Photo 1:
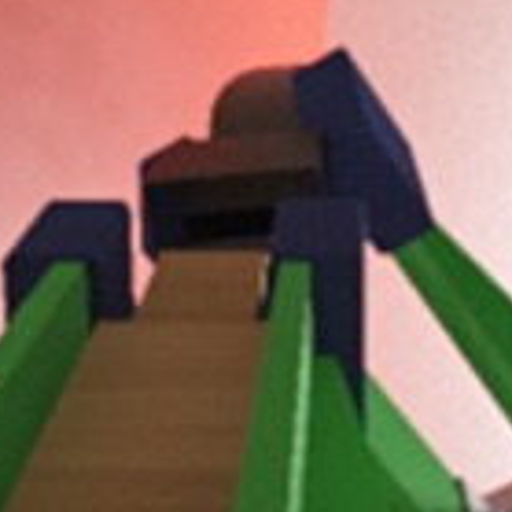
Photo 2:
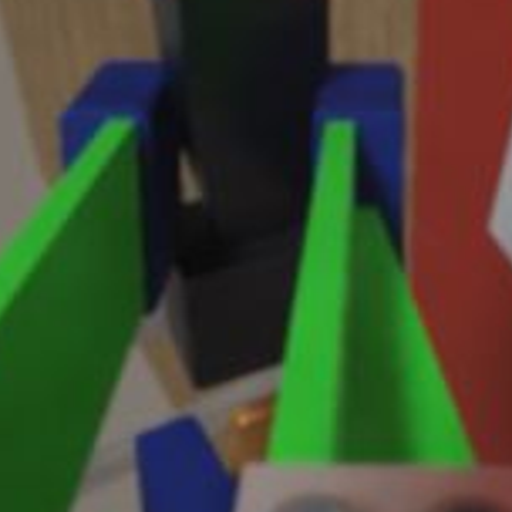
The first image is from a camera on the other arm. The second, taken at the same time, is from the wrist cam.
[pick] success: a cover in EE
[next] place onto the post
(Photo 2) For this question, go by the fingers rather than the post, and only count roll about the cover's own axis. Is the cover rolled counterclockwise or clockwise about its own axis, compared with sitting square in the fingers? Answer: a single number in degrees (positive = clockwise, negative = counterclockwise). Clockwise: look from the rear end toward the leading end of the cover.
-24.8
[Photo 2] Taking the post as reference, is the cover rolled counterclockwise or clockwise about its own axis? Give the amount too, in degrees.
clockwise, 5.6°
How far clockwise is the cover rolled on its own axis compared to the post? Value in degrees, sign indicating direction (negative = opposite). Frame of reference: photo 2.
5.6
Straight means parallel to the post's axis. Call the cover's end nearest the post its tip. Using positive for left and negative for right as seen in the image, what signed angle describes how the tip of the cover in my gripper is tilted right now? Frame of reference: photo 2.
-2.5°
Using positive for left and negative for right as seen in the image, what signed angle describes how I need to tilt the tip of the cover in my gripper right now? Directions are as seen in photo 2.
2.5°
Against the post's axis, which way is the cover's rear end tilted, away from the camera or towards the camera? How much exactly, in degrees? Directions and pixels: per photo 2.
away, 0.6°
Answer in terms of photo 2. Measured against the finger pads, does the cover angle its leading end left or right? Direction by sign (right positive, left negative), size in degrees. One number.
-0.4
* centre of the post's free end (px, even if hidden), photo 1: [214, 263]
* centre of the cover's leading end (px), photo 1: [236, 224]
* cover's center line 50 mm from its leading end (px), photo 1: [269, 134]
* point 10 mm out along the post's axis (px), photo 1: [221, 240]
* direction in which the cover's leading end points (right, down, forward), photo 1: [-0.03, 0.30, -0.95]
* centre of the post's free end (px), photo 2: [274, 398]
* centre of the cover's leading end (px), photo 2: [261, 332]
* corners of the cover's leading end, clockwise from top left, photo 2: [164, 323], [321, 276], [359, 341], [195, 394]
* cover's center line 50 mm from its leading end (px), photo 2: [241, 46]
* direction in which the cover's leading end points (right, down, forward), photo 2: [0.01, 0.79, 0.61]
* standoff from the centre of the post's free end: 14.2 mm
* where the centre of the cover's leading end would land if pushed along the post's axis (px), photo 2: [261, 397]
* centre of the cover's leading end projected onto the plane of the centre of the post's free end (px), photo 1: [227, 255]
